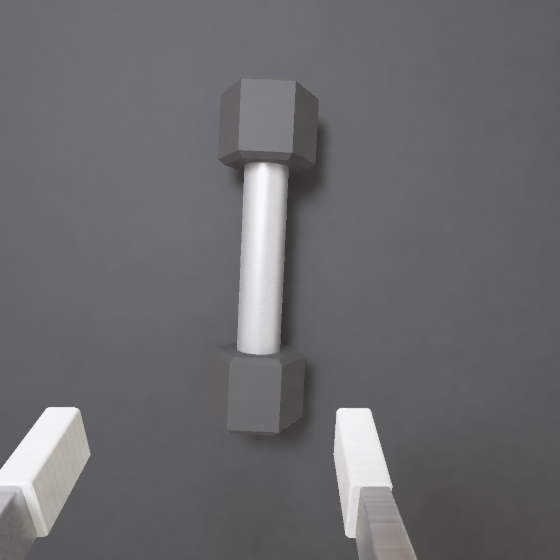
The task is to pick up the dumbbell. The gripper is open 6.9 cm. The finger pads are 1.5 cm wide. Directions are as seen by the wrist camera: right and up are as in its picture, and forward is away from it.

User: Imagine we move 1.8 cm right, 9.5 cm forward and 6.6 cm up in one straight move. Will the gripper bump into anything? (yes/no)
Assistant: no

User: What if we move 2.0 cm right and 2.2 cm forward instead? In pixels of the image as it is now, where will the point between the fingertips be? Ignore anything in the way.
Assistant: (282, 408)

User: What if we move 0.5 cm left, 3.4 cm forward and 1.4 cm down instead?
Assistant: (213, 437)

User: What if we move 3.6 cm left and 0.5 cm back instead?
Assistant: (70, 439)

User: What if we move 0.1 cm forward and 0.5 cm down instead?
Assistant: (211, 447)
